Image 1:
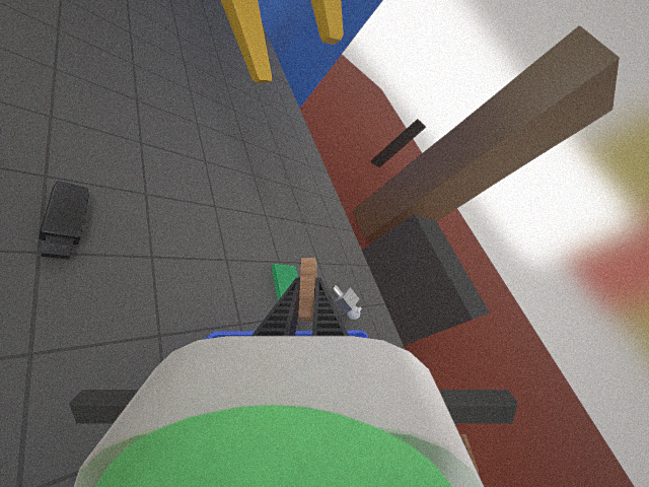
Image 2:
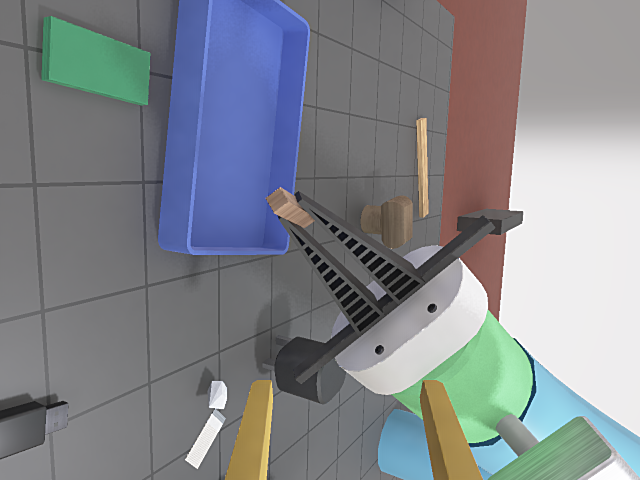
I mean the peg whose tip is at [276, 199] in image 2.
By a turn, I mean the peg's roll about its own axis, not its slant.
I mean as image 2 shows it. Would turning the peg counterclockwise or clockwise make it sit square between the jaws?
counterclockwise
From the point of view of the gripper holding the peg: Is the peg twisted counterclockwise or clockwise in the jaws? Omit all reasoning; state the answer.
counterclockwise
